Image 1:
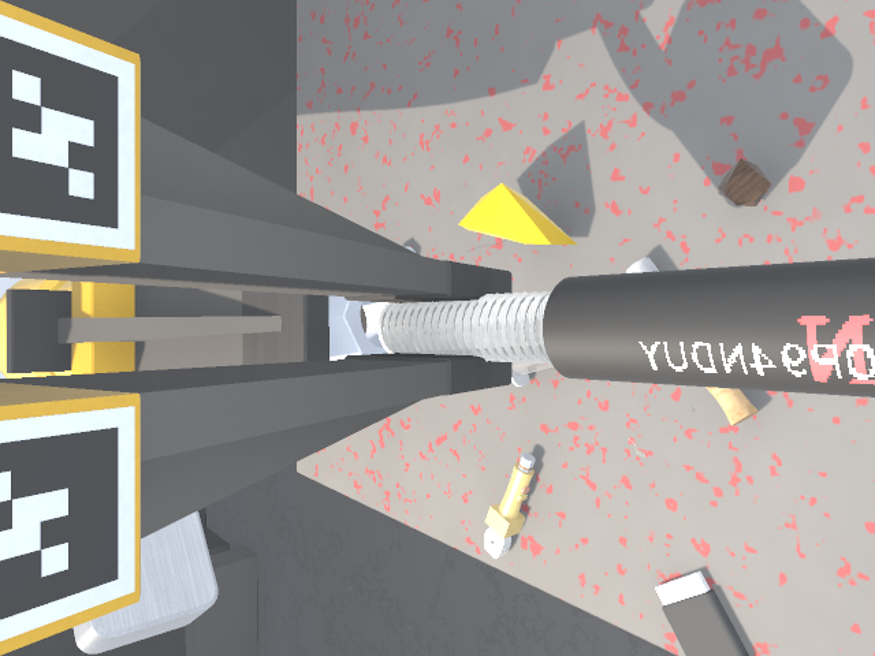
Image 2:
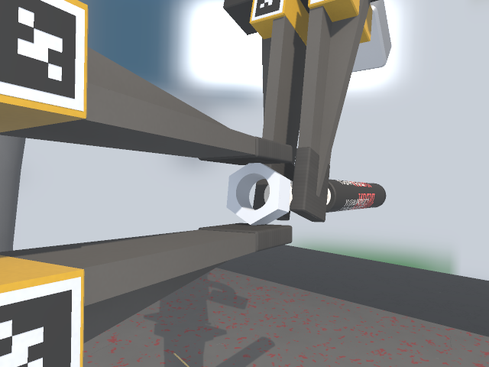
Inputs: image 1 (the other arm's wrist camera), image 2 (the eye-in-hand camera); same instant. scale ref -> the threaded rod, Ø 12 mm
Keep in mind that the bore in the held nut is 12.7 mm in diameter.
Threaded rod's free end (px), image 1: (398, 327)
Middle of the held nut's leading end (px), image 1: (381, 317)
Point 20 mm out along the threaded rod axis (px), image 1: (338, 327)
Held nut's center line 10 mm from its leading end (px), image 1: (347, 321)
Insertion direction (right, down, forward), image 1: [0.70, 0.00, -0.71]
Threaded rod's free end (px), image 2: (277, 196)
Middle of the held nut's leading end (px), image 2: (264, 196)
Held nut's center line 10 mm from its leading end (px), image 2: (252, 191)
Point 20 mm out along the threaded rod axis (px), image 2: (248, 196)
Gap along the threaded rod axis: 5.2 mm
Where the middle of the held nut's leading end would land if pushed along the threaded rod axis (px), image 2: (271, 195)
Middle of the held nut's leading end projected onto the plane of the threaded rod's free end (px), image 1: (398, 316)

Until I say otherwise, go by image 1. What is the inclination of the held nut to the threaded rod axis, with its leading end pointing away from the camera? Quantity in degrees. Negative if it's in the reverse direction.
8

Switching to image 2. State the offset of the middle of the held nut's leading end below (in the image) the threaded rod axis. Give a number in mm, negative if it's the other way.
-0.1
